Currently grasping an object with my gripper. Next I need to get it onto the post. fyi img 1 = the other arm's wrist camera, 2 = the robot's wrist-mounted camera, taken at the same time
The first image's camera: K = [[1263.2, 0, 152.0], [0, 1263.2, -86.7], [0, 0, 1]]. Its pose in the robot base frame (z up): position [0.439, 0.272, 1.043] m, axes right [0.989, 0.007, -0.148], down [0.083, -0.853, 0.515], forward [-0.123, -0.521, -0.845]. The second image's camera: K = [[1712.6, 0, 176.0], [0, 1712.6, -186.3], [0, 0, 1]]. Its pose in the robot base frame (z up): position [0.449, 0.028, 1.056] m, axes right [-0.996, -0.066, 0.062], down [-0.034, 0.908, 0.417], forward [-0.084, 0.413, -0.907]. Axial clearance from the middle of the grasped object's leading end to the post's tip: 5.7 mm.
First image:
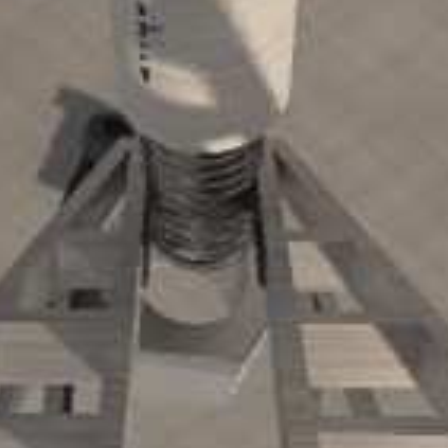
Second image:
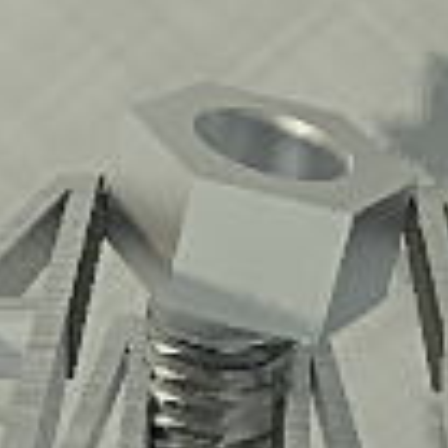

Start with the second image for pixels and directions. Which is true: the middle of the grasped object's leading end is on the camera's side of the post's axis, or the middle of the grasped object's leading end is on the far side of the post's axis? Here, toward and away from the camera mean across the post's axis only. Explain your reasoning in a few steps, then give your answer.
The second image: leading end at [240, 267], post at [222, 301]
The first image: leading end at [190, 268], post at [201, 222]
Let g be the gap along the axis, d the offset away from the second image's camera, and s the offset to the right in the second image
s ≈ 1.6 mm
In the second image it looks 3.4 mm out along the axis: 0.89 g + 0.46 d = 3.4
In the first image it looks 6.2 mm out along the axis: 0.53 g - 0.85 d + 0.02 s = 6.2
Solving: g = 5.7 mm, d = -3.7 mm
Final answer: camera's side

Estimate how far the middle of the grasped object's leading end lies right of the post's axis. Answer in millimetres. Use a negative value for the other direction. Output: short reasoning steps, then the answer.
Leading end at [240, 267], post at [222, 301]
Gap along the axis ≈ 5.7 mm
Pushed straight on, it lands at [237, 320]
Its miss has a component of 15.6 px right
Scale that way ≈ 9.85 px/mm
Offset = 15.6 / 9.85 = 1.6 mm
Final answer: 1.6
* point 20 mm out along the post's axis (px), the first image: [201, 296]
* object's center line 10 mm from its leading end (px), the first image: [178, 303]
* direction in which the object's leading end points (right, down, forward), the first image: [0.15, -0.70, -0.70]
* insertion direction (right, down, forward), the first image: [-0.03, -0.71, -0.70]
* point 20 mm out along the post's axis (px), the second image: [234, 117]
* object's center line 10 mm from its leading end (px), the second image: [264, 176]
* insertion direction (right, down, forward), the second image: [-0.05, 0.98, 0.20]
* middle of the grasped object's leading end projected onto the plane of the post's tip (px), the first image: [190, 246]
